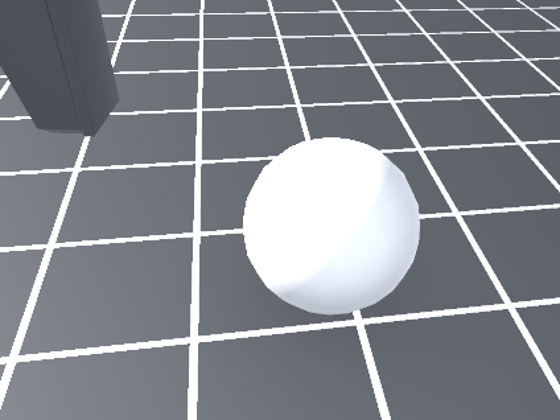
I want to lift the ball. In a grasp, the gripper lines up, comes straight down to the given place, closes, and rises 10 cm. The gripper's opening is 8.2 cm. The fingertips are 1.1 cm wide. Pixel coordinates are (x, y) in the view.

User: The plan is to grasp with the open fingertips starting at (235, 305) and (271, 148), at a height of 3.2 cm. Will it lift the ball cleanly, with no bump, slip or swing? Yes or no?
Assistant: No
